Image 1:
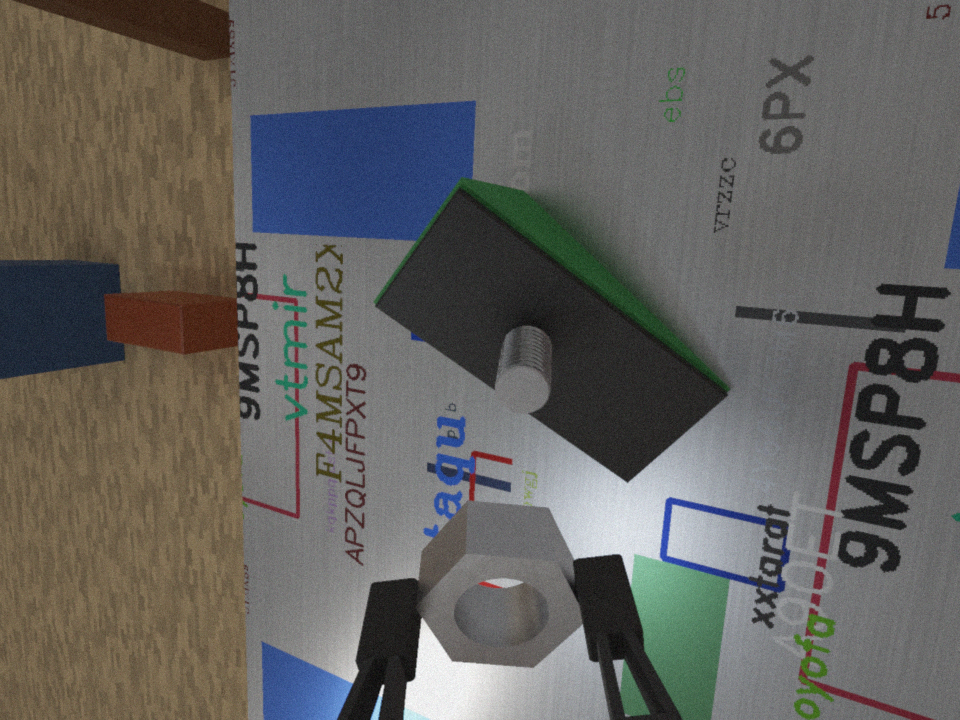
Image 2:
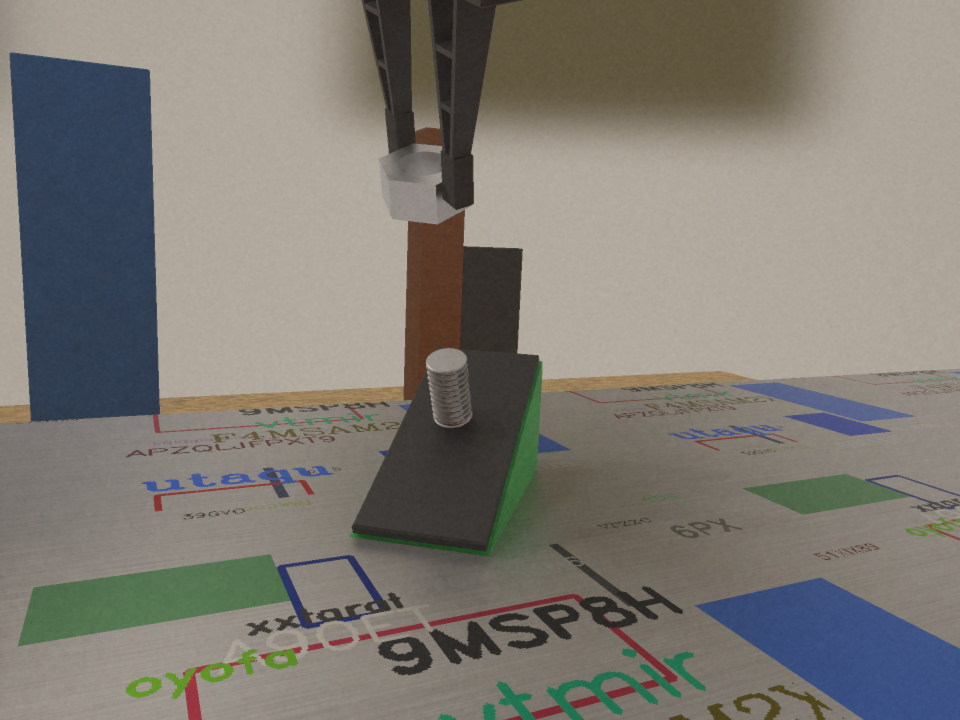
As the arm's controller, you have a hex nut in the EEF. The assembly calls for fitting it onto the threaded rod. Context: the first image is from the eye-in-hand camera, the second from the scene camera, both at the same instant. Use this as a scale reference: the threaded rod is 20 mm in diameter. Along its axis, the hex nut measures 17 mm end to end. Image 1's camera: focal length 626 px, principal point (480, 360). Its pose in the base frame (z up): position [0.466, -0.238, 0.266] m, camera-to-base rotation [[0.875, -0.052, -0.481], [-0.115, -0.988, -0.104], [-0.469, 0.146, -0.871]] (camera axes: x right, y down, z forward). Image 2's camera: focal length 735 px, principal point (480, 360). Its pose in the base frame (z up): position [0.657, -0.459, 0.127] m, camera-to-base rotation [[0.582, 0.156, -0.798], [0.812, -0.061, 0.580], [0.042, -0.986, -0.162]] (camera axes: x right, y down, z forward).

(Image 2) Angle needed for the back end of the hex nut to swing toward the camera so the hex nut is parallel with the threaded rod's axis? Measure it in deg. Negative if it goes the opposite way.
-6
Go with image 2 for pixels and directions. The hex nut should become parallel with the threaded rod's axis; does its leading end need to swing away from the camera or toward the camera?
Toward
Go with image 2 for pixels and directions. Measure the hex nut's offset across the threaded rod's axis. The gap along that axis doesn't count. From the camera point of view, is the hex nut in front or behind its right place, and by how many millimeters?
Behind, 1.0 mm
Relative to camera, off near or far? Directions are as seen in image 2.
Far
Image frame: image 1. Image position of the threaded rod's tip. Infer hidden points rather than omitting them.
(522, 390)
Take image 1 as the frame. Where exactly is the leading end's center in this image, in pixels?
(499, 556)
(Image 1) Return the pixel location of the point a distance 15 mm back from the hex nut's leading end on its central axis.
(501, 606)
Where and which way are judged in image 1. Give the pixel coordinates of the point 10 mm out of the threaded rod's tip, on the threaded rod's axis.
(520, 405)
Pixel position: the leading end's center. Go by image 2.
(426, 202)
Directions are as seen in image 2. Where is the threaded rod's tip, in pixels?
(446, 359)
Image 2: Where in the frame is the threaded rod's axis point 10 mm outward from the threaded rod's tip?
(444, 341)
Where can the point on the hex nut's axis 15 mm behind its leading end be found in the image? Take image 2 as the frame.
(424, 168)
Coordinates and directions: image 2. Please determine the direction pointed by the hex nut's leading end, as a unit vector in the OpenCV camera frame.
[0.00, 0.75, 0.66]
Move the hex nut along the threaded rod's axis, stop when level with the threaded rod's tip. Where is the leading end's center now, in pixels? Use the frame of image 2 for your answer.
(444, 358)
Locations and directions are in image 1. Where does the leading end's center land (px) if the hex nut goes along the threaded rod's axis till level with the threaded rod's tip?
(518, 391)
